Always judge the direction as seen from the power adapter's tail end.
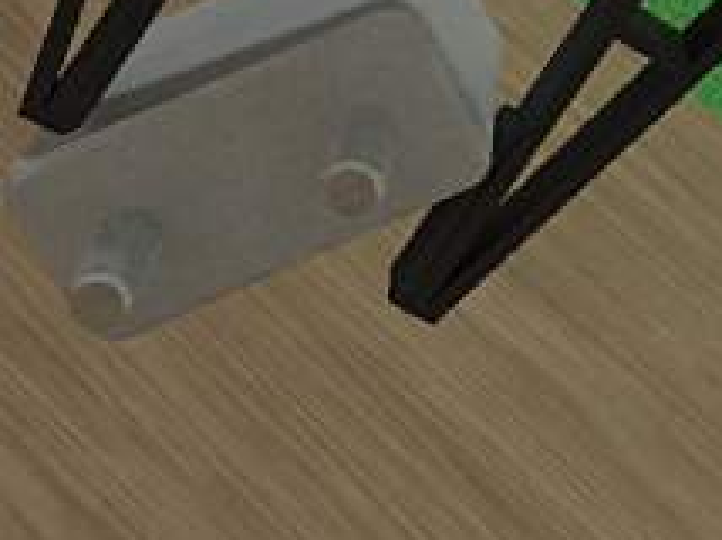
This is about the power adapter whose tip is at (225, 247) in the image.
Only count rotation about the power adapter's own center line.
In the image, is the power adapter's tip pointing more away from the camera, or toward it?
toward
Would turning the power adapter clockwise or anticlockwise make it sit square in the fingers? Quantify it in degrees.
31° clockwise
